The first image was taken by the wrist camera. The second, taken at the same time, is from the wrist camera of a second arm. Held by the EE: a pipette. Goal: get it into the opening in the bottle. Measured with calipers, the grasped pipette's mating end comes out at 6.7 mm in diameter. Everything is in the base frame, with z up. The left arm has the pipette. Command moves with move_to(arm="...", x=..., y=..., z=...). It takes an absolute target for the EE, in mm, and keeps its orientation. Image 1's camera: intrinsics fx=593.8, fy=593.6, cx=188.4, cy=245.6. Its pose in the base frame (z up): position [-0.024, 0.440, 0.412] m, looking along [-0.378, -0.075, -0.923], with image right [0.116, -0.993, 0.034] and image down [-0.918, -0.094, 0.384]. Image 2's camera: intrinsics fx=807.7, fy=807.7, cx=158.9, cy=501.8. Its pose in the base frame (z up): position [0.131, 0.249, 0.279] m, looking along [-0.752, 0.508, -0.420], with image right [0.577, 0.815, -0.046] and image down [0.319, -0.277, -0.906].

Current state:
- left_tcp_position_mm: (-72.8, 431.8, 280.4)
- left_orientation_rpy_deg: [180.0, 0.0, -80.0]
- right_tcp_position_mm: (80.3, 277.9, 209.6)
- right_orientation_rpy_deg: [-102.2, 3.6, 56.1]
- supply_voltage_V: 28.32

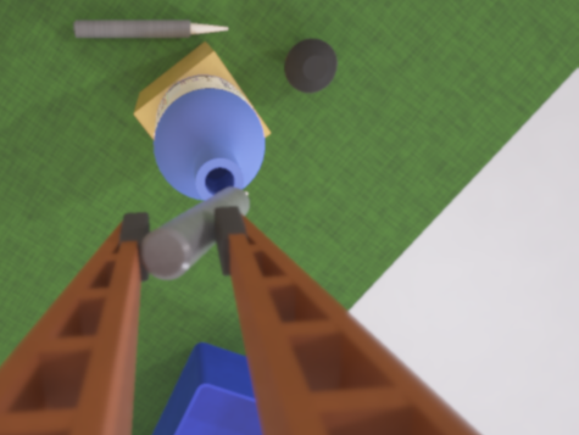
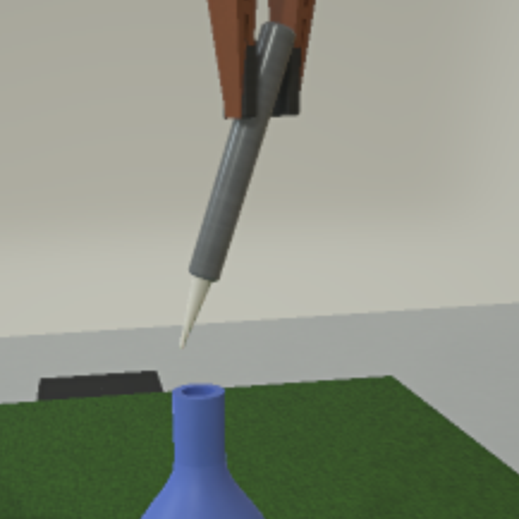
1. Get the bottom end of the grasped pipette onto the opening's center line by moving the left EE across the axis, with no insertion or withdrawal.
move_to(arm="left", x=-74.2, y=439.7, z=280.4)

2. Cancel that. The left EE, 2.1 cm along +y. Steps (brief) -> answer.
Now at (-72.8, 431.8, 280.4)
Move by (0.0, 21.0, 0.0)
x: -72.8 + 0.0 = -72.8
y: 431.8 + 21.0 = 452.8
z: 280.4 + 0.0 = 280.4
Final answer: move_to(arm="left", x=-72.8, y=452.8, z=280.4)

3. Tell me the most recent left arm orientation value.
[180.0, 0.0, -80.0]
